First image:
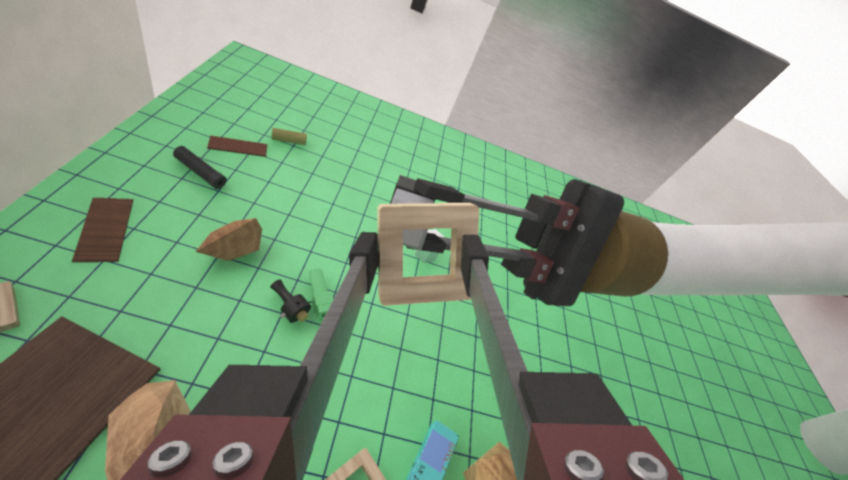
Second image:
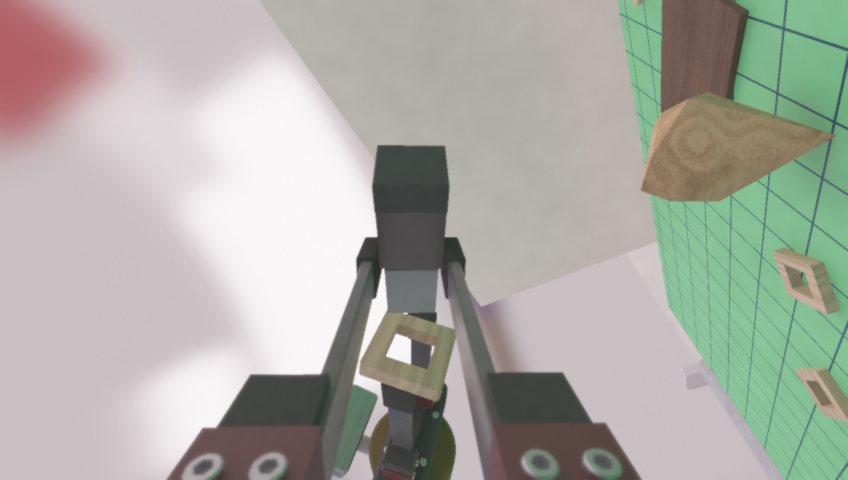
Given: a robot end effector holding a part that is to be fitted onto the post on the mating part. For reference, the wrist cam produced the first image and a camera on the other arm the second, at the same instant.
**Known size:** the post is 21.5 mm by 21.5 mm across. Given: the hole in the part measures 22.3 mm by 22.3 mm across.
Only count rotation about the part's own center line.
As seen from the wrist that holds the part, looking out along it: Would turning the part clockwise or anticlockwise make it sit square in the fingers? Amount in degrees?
0.5 deg clockwise
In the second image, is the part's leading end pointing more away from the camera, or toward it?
Toward
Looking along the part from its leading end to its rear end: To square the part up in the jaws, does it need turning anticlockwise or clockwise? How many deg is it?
0.5 deg anticlockwise
